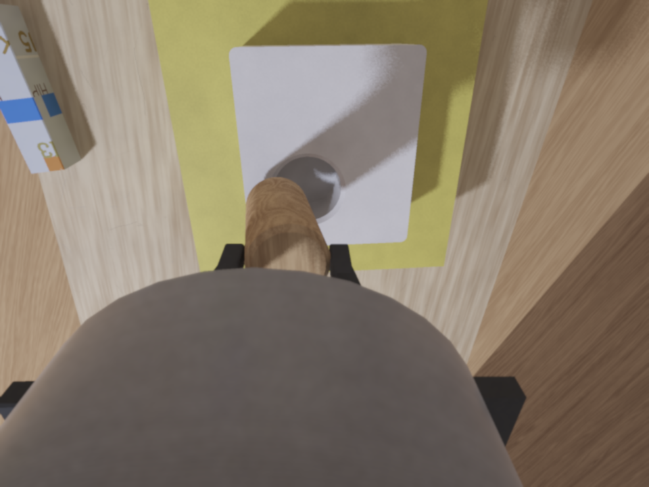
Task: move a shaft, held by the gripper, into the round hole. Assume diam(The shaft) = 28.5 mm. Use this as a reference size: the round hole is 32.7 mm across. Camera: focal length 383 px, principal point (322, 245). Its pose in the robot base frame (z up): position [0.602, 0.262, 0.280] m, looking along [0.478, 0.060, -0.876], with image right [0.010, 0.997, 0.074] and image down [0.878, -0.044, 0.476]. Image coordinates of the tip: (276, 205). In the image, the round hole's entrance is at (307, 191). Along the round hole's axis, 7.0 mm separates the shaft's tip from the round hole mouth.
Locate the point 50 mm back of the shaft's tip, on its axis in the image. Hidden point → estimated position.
(285, 251)

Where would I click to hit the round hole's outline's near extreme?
(308, 157)

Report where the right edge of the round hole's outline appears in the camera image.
(341, 191)

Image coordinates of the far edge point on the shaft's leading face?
(277, 229)

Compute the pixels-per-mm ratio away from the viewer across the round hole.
2.0

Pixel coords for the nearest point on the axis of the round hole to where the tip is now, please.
(308, 196)

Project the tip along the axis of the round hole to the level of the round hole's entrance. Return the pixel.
(277, 200)

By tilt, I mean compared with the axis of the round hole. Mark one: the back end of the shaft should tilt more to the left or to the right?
left

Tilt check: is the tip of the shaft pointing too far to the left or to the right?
left

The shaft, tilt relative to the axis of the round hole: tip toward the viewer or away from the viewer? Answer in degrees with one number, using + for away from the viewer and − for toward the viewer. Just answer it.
+4

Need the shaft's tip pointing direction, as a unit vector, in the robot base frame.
[0.06, -0.10, -0.99]

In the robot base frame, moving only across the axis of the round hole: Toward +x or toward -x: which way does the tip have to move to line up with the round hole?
-x

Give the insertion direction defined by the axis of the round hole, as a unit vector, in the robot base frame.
[0.00, 0.00, -1.00]

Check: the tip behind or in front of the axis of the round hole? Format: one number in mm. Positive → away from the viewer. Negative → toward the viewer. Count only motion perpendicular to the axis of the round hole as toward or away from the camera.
+4.5

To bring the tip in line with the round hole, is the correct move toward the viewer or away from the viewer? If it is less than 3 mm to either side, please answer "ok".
toward

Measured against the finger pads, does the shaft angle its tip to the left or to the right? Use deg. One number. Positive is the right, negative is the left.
-8

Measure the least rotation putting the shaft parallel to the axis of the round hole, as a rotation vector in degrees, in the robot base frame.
[6, 4, 0]
